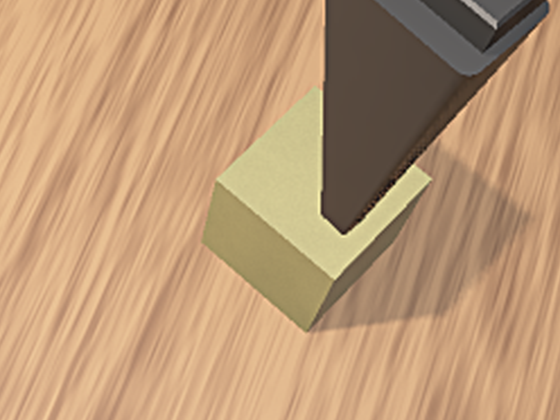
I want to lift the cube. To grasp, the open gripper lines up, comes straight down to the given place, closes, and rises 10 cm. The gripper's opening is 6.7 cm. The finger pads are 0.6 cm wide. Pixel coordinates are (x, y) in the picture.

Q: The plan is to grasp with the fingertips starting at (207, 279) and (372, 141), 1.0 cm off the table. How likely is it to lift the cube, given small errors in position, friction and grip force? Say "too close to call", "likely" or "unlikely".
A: likely
